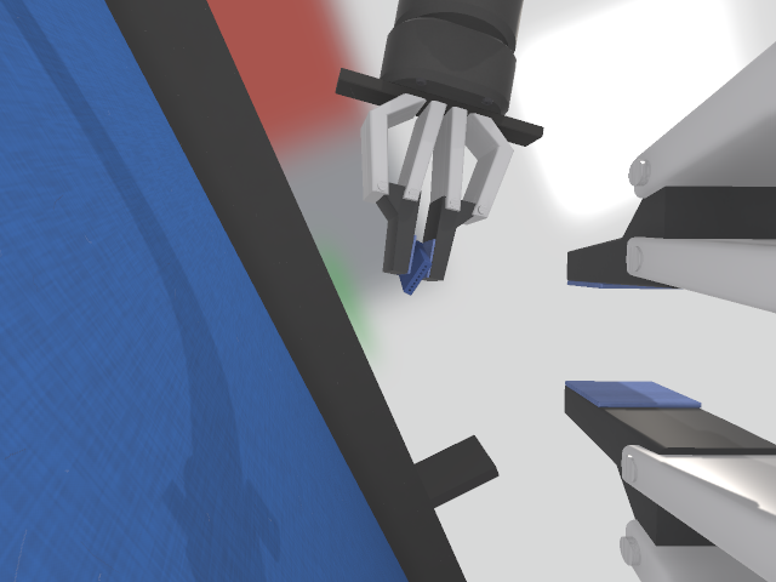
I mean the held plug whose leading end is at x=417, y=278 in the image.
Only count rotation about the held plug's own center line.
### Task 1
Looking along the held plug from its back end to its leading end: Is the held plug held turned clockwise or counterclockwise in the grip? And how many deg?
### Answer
16° counterclockwise
